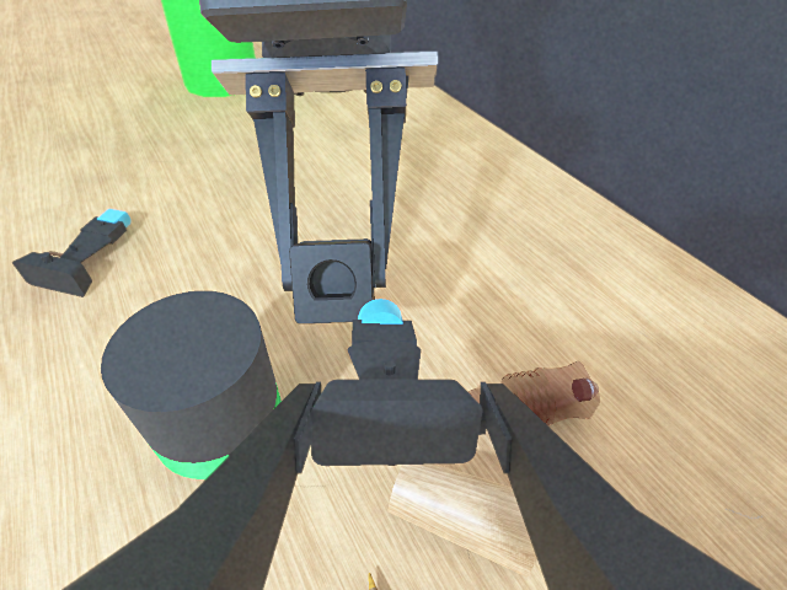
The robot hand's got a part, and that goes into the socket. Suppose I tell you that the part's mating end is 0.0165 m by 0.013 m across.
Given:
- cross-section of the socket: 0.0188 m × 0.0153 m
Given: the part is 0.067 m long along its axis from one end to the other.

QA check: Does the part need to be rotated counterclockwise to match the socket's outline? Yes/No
Yes

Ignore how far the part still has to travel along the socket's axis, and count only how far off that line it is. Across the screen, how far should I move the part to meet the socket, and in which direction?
20.3 mm to the left

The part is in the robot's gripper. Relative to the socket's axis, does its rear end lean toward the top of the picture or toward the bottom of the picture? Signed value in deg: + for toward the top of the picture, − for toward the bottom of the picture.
-13

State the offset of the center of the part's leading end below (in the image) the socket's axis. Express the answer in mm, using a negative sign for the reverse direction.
9.9

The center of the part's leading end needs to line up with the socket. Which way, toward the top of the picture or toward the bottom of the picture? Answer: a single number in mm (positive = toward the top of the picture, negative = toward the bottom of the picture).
9.9

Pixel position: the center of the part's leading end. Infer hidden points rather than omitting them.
x=379, y=317

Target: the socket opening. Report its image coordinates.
x=331, y=284

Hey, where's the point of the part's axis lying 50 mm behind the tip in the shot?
x=391, y=394

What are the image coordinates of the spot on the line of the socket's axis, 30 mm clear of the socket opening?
x=321, y=298

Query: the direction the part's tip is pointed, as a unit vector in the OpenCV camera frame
[-0.09, -0.40, 0.91]

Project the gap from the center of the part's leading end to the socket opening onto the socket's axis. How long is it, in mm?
Can't tell exactly from nearly end-on: about 15 to 36 mm. A side view would help.

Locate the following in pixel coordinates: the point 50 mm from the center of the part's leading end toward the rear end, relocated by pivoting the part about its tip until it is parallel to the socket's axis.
x=376, y=360

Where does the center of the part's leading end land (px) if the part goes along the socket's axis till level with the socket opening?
x=380, y=307

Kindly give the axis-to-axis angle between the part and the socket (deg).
13°
